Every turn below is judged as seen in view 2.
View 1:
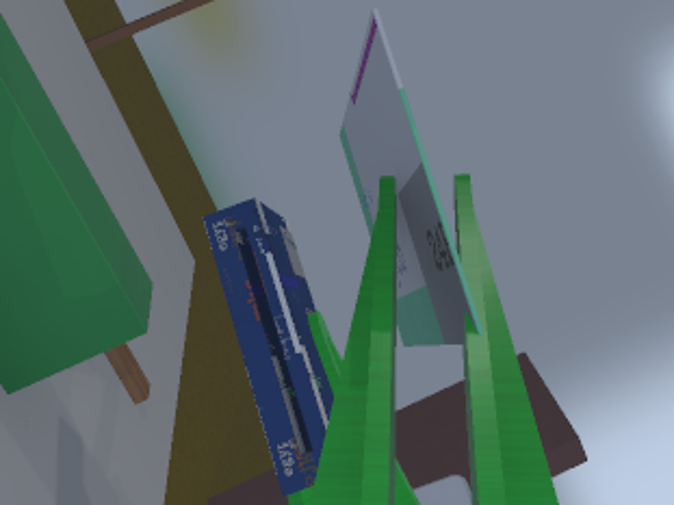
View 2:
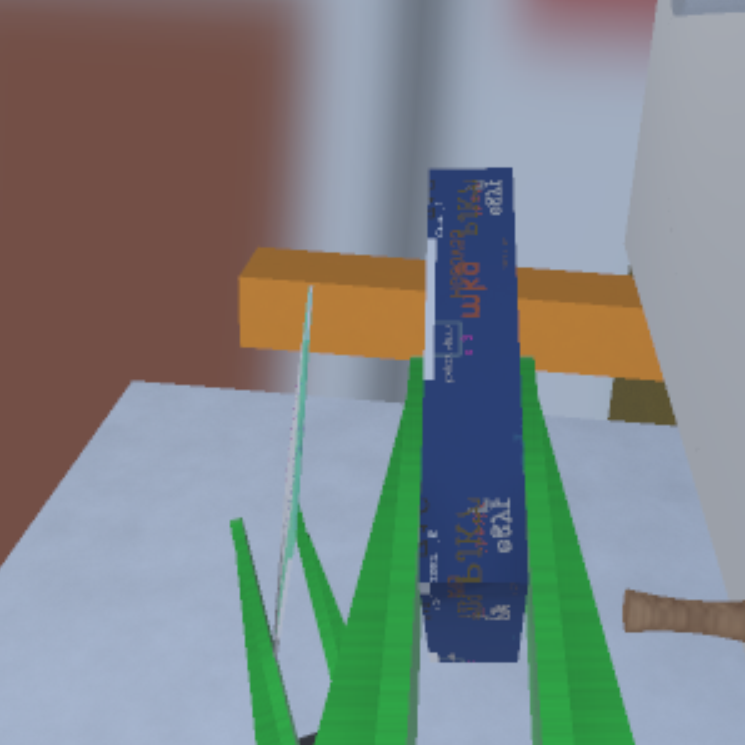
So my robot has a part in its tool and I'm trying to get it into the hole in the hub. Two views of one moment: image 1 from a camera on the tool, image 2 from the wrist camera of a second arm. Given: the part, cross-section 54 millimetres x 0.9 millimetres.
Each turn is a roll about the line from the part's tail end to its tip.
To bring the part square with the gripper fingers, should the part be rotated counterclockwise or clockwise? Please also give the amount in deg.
counterclockwise, 17°

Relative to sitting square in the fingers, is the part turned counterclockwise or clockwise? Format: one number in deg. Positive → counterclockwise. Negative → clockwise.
-17
